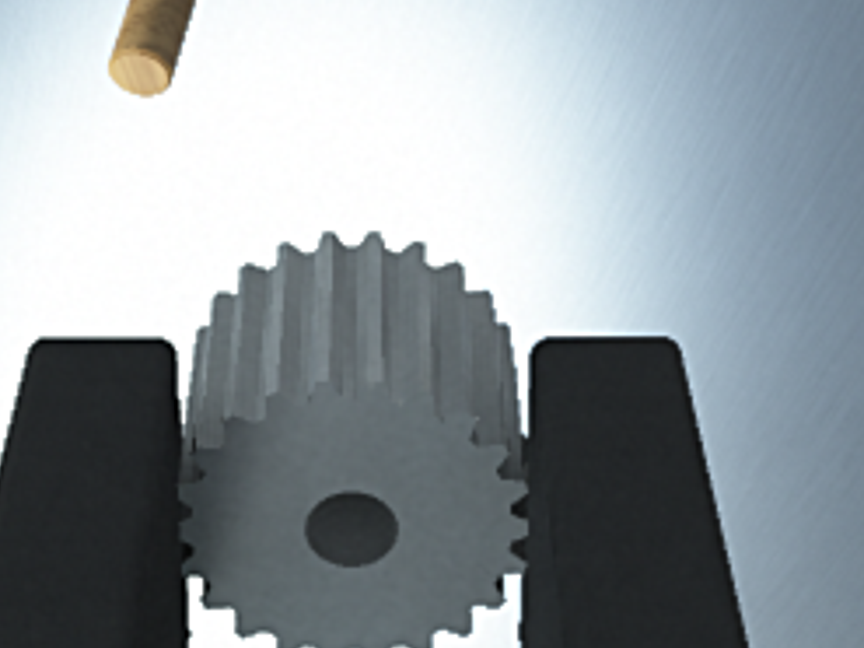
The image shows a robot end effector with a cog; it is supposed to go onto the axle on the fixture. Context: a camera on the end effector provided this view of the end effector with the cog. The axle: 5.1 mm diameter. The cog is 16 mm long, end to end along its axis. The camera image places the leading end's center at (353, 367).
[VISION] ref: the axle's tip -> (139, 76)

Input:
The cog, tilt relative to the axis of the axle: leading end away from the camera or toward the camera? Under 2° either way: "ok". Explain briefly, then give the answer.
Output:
Leading end at (353, 367)
10 mm back along its center line: (352, 462)
If it were straight, that would be at (331, 491)
The difference has a component of 27.7 px toward the camera
At about 9.55 px/mm, that's 27.7 / 9.55 = 2.9 mm
Its back end leans asin(2.9 / 10) = 17° that way, so its leading end points away from the camera
Answer: Away
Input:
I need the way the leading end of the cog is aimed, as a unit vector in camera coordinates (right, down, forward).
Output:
[0.00, -0.42, 0.91]
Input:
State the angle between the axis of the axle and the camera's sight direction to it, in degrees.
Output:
46°
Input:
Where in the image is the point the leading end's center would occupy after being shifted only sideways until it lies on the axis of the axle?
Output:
(67, 303)
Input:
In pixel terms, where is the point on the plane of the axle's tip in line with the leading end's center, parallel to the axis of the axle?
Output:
(394, 133)
